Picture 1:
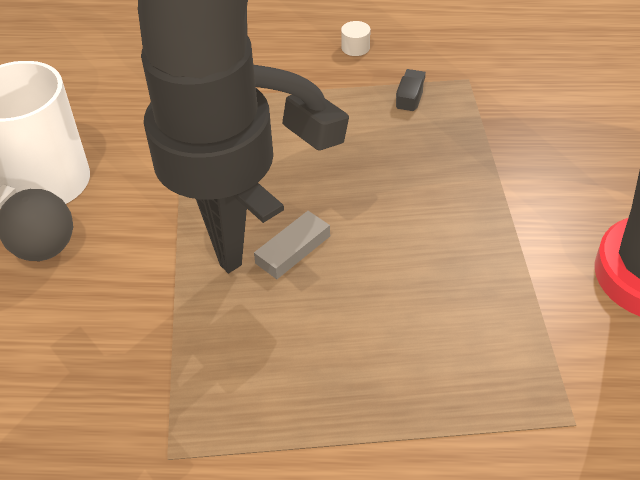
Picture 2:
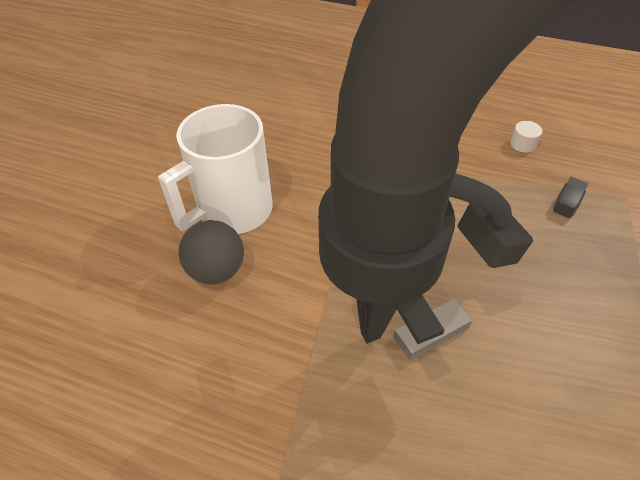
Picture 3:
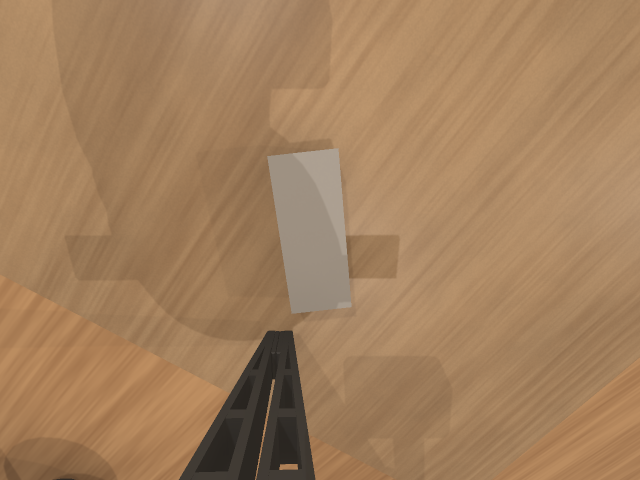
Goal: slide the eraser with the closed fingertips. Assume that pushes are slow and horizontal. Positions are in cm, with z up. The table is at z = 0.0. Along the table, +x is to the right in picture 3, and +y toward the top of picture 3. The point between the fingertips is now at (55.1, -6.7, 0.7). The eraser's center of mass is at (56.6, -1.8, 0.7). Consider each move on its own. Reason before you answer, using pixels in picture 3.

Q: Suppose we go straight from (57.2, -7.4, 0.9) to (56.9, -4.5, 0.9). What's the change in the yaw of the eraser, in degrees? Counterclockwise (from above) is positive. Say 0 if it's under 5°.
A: Center of mass: (312, 233)
Path: (327, 358) to (319, 298)
The line of the push goes through the center of mass.
That leaves almost no lever to turn it.
Answer: 0

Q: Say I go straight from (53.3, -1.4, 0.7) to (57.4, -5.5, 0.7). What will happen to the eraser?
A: Center of mass: (312, 233)
Path: (225, 224) to (330, 317)
Looking along the push, its line passes 2.1 cm right of the center of mass.
Pushing on the right turns it counterclockwise.
Answer: It slides, and turns counterclockwise by about 25° (seen from above).

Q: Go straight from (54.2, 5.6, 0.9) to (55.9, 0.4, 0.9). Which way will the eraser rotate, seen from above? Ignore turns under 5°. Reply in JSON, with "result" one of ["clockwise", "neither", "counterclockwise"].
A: Center of mass: (312, 233)
Path: (231, 1) to (292, 178)
The line of the push goes through the center of mass.
That leaves almost no lever to turn it.
Answer: {"result": "neither"}
